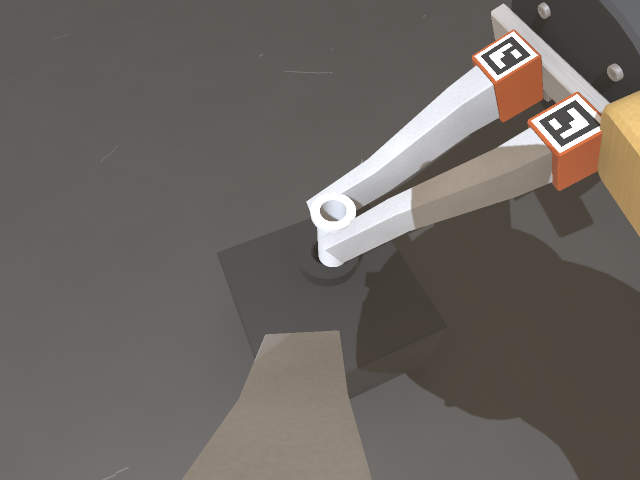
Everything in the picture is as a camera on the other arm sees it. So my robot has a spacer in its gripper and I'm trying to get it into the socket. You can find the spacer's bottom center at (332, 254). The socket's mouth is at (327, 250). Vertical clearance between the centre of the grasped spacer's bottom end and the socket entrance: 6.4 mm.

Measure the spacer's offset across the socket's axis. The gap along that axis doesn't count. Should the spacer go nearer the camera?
No
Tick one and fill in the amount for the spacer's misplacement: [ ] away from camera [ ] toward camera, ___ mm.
Toward camera, 6.0 mm
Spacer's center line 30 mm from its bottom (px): (333, 214)
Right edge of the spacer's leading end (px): (347, 254)
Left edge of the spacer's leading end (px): (318, 254)
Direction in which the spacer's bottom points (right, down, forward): [0.02, 0.55, 0.83]
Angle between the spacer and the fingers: 63°
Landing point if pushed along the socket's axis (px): (332, 261)
